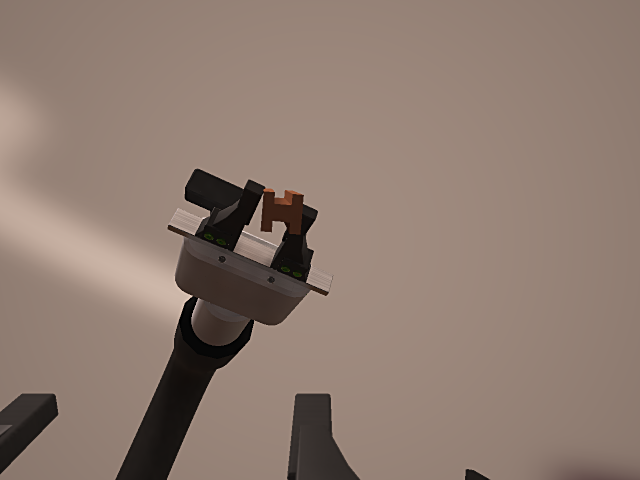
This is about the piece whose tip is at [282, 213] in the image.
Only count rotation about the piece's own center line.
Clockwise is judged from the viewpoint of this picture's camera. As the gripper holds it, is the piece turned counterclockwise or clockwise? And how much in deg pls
Counterclockwise, 19°

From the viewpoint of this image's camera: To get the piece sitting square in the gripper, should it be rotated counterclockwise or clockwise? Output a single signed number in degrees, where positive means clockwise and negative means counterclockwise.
19
